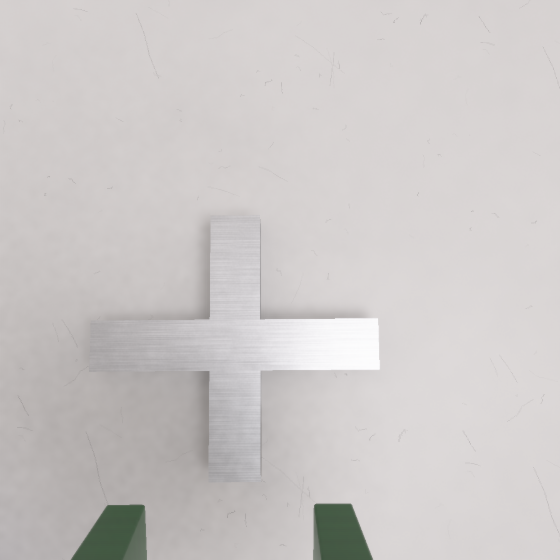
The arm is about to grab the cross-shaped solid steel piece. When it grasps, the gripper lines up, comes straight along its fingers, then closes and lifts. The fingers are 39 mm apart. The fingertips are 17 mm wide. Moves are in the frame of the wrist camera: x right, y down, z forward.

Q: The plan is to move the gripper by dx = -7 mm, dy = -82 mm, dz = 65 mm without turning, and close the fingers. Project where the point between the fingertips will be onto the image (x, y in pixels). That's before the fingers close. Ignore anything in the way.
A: (227, 218)

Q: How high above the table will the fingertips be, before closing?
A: 33 mm

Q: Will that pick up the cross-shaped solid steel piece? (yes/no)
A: no

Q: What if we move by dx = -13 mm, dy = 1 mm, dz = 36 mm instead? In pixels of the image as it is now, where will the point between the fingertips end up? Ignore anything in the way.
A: (198, 481)

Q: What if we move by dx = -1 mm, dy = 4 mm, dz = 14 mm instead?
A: (230, 526)
